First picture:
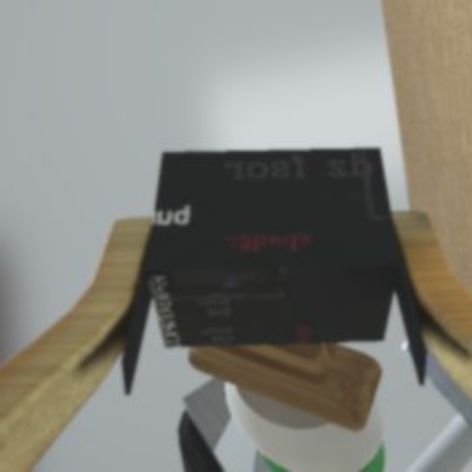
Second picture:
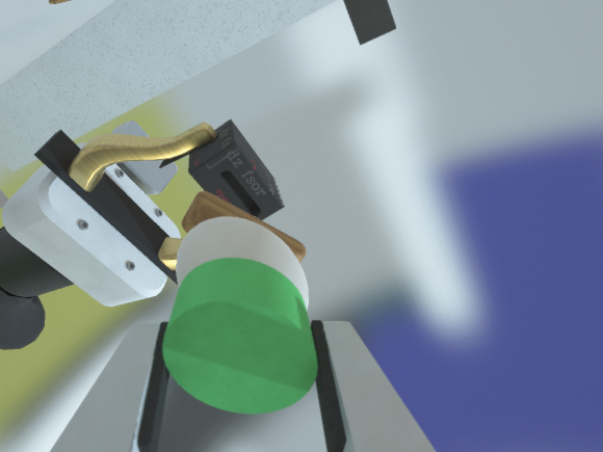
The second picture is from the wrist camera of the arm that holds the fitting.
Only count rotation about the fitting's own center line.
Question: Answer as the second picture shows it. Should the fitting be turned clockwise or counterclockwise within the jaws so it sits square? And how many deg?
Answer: 30.2° counterclockwise
